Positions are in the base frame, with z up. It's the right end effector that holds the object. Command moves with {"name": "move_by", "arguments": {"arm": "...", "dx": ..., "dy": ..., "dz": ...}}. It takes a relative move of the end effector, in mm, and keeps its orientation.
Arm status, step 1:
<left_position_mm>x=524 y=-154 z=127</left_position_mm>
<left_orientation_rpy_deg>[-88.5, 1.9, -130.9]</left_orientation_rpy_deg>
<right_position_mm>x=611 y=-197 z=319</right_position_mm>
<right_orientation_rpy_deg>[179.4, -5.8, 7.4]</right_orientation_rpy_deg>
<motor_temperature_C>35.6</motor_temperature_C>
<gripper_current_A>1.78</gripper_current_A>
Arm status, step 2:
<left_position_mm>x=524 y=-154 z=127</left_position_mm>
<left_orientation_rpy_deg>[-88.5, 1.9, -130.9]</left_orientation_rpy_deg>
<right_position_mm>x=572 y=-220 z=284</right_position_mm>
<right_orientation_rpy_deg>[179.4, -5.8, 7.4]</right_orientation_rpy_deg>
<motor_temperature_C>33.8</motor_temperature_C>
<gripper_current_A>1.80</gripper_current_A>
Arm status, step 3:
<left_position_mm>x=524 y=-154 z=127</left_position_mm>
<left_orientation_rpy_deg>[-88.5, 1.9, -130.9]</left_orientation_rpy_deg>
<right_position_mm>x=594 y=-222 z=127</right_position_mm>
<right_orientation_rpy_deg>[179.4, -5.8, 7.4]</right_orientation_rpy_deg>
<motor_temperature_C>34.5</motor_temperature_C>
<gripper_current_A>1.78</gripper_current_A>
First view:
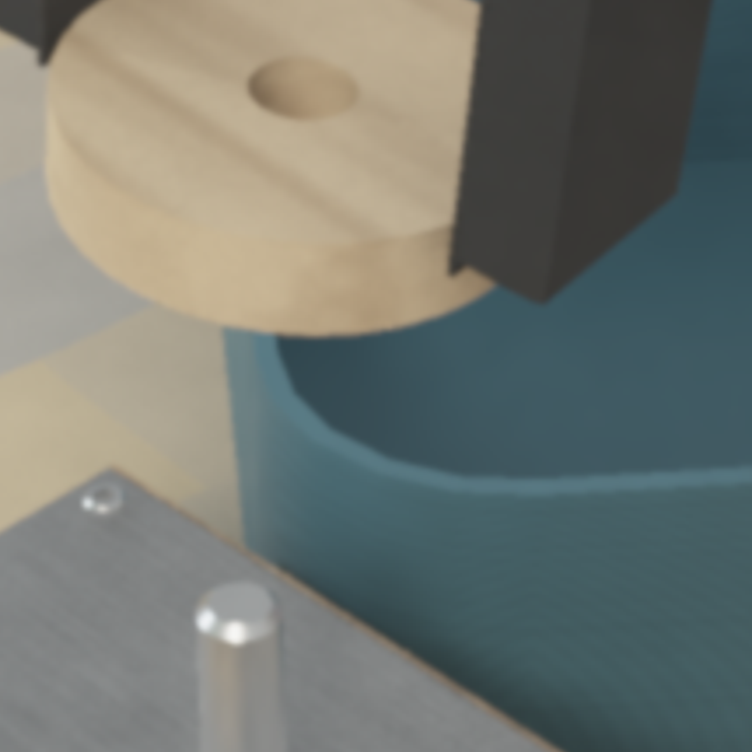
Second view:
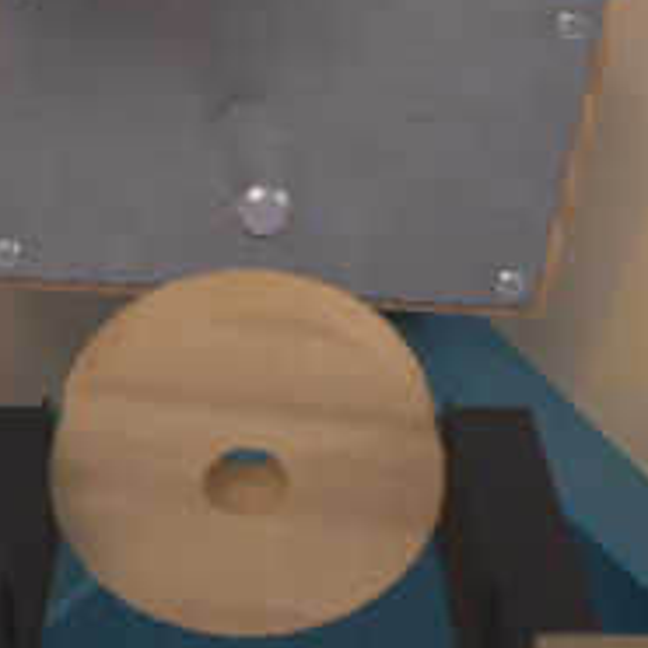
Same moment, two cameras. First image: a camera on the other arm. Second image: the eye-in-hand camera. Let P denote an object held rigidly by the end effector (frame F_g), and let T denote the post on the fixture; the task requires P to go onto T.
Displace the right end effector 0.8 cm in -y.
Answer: {"name": "move_by", "arguments": {"arm": "right", "dx": 0, "dy": -8, "dz": 0}}
